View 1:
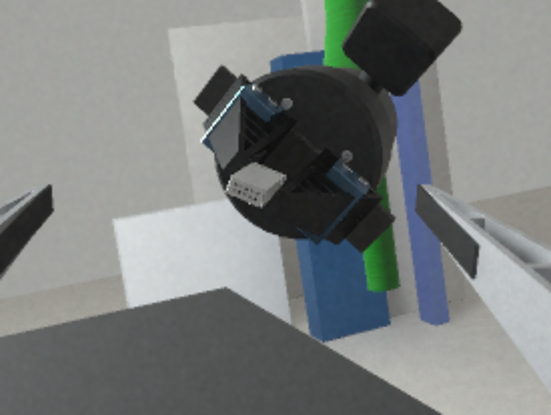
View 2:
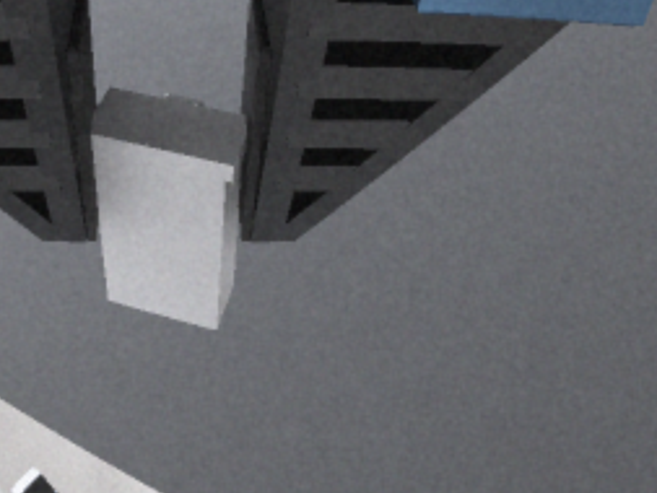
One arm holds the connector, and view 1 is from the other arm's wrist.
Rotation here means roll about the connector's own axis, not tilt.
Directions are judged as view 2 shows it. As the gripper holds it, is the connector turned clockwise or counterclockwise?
Clockwise

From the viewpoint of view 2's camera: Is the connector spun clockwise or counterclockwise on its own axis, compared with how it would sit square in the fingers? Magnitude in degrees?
Clockwise, 19.3°

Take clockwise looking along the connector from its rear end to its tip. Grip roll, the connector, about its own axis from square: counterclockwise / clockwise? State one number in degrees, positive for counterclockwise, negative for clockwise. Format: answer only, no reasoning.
-19.3
